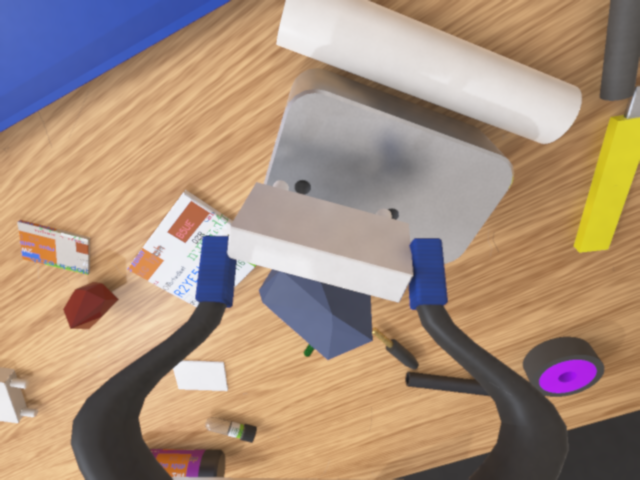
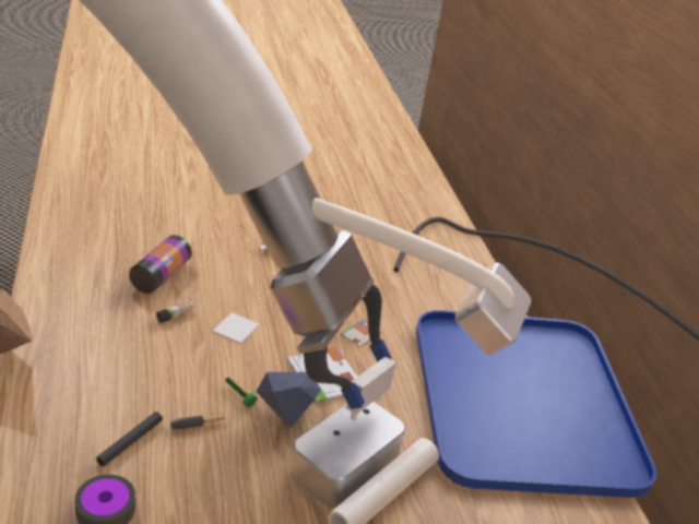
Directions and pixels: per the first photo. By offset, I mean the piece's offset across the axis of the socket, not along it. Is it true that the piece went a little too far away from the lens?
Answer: No

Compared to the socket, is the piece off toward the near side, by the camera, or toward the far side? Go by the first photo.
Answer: Toward the near side, 8.1 mm.

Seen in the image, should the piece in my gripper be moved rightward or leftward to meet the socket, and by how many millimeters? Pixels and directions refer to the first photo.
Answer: Rightward, 5.3 mm

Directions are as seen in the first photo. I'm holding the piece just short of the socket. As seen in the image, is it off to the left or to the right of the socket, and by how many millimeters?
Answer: To the left, 5.3 mm

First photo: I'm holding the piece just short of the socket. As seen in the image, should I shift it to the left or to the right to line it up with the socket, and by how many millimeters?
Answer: To the right, 5.3 mm

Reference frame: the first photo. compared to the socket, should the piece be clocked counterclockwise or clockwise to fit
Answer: clockwise

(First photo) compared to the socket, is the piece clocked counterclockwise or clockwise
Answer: counterclockwise

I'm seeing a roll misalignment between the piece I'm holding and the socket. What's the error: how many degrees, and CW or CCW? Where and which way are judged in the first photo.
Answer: 6° CCW

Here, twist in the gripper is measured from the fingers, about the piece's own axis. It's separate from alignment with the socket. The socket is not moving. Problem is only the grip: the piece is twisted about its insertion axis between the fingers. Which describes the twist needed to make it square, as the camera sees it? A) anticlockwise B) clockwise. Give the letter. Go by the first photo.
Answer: A

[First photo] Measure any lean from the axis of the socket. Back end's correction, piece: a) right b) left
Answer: a

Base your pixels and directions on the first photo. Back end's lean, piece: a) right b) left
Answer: b
